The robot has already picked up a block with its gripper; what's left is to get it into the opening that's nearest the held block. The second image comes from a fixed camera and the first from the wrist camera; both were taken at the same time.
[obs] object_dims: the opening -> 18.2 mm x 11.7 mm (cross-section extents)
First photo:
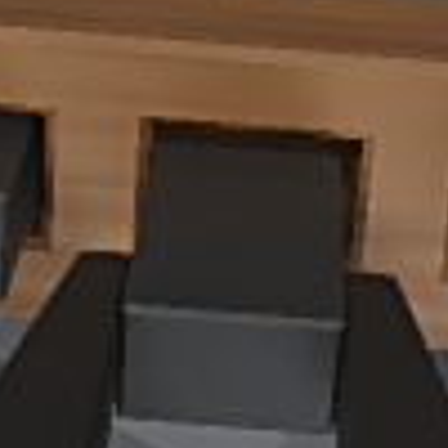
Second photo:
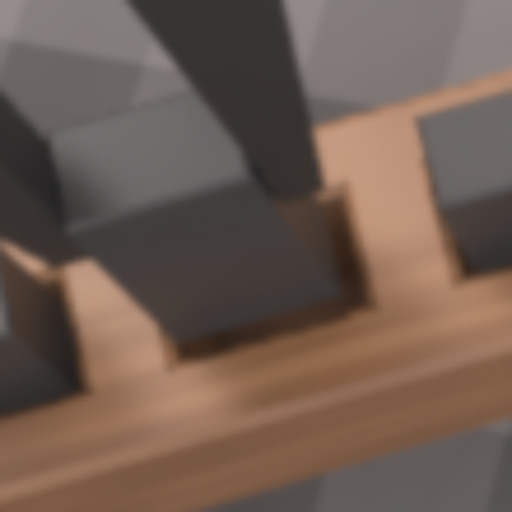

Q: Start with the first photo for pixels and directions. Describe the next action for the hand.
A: It's lined up and straight, so slide it straight in.
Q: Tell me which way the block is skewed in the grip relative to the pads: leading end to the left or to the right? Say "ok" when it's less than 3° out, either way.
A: ok
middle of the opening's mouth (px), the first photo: (251, 197)
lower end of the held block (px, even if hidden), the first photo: (243, 196)
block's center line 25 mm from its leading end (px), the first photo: (231, 340)
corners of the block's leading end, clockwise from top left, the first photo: (159, 144), (335, 158), (326, 247), (153, 233)
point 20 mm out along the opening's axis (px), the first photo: (244, 308)
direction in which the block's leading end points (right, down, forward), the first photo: [0.00, -0.35, 0.94]
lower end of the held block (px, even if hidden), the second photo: (250, 275)
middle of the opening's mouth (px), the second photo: (258, 275)
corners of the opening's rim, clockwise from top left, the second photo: (150, 246), (340, 191), (367, 304), (174, 360)
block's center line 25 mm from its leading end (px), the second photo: (165, 175)
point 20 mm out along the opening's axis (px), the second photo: (192, 195)
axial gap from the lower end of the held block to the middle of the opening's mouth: 0 mm
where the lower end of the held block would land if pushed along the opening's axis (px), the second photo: (250, 276)
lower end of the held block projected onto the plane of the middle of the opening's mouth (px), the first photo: (243, 195)
